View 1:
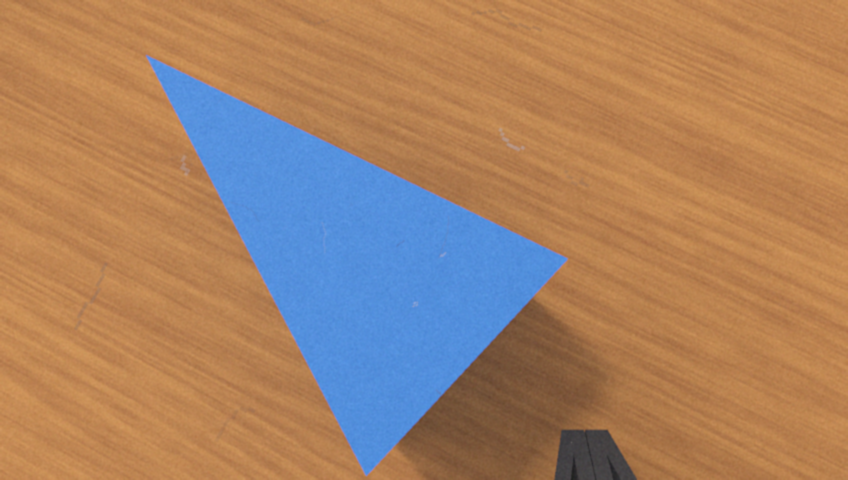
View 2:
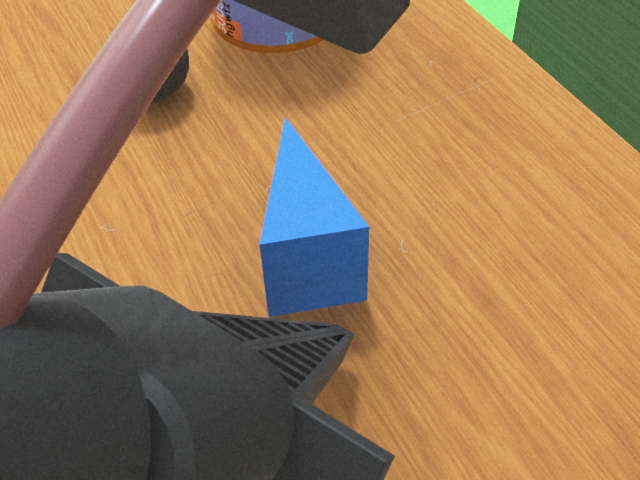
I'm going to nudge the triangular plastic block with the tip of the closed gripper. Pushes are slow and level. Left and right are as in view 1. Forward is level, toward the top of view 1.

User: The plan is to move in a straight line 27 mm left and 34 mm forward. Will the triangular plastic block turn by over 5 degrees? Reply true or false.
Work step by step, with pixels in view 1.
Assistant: The push goes from (580, 450) to (425, 260).
In view 1, it goes mostly up.
The center of mass is at (370, 275). Projected to the push's height, it's at (376, 283).
The push's line passes right of the center of mass.
Pushing up, right of the center of mass, turns it counterclockwise.
Answer: true
